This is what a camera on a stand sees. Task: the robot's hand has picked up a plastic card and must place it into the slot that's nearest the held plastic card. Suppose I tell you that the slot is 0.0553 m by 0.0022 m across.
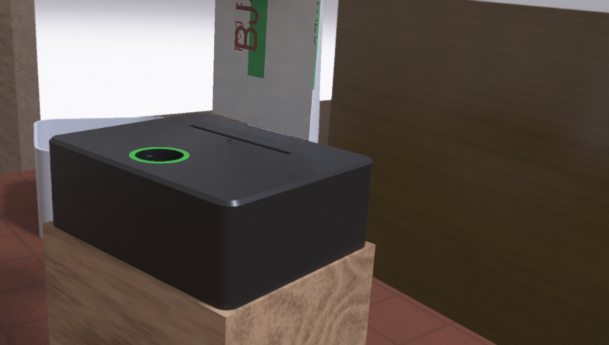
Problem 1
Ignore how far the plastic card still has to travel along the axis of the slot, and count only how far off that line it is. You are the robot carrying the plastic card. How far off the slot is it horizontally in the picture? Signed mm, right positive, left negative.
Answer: +8 mm
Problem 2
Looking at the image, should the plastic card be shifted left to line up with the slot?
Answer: Yes
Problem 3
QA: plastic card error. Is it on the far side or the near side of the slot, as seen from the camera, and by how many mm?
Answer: Far side, 6 mm
